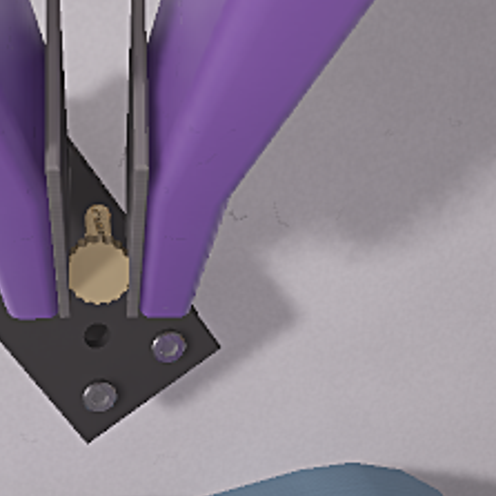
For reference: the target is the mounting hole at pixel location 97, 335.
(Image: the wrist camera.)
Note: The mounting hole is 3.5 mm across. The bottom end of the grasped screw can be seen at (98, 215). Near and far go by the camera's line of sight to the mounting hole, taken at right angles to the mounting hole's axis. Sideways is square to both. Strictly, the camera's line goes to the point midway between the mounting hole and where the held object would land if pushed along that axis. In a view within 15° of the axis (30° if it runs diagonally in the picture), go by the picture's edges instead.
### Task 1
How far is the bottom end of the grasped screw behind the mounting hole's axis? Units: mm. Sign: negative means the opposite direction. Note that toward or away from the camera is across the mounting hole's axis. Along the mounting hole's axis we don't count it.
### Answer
-15

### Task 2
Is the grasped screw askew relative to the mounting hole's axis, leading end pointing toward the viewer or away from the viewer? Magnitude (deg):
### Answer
Away, 6°

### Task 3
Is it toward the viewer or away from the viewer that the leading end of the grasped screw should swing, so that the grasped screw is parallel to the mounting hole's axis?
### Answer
Toward

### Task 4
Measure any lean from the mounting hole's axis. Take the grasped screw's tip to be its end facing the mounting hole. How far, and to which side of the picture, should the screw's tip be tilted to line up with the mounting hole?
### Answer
10° to the left

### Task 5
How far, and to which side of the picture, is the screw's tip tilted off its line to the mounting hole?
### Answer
10° to the right

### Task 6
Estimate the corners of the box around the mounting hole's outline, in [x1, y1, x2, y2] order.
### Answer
[83, 323, 110, 348]

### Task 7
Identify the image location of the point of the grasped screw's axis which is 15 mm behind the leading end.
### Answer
(98, 258)

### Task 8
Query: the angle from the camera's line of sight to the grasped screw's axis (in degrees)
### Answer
18°

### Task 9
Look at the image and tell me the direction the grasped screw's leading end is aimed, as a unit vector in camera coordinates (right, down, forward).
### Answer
[-0.01, -0.44, 0.90]

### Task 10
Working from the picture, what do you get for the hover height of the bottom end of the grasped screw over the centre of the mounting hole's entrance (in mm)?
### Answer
2 mm

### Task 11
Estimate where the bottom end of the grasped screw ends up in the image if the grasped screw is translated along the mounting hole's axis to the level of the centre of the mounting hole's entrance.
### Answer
(95, 210)
